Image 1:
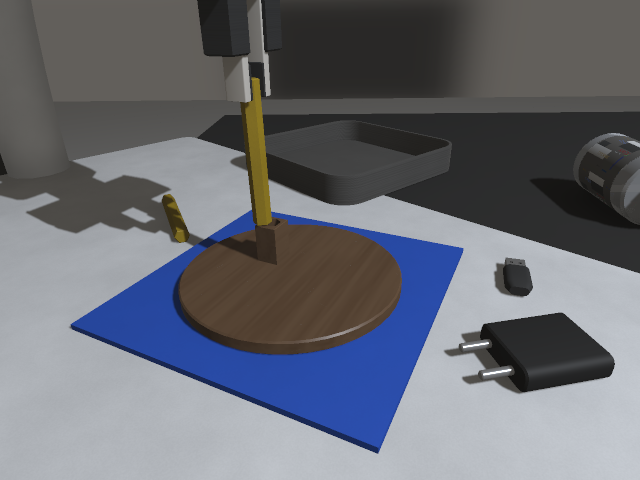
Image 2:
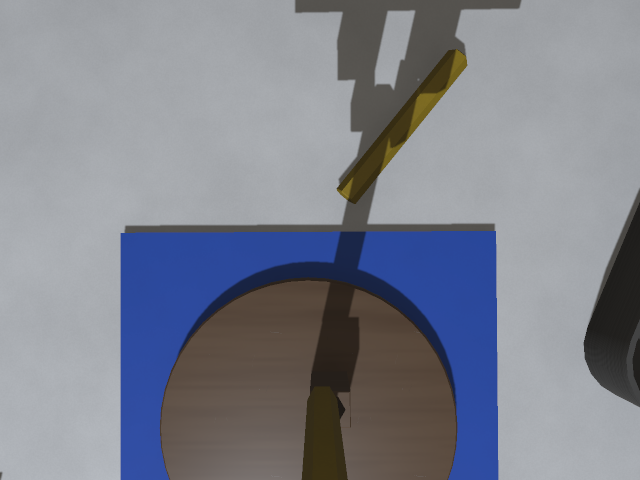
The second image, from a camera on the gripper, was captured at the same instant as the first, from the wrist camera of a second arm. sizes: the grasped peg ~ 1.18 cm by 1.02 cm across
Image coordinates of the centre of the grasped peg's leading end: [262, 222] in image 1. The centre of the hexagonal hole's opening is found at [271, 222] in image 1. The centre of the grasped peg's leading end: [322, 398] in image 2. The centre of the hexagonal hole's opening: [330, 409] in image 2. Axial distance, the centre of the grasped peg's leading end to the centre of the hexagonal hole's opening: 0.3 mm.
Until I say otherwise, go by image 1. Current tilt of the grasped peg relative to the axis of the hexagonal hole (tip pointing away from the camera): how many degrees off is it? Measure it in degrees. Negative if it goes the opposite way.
-1

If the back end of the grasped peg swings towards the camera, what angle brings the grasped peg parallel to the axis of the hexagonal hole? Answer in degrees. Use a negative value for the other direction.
+1
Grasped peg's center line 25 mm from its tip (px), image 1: [259, 185]
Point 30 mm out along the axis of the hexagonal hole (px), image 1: [267, 177]
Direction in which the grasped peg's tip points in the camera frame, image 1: [0.03, 0.90, 0.44]
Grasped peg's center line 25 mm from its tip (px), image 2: [323, 425]
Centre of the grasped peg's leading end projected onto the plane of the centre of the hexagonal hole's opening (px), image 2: [322, 398]
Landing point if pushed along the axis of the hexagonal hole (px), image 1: [262, 223]
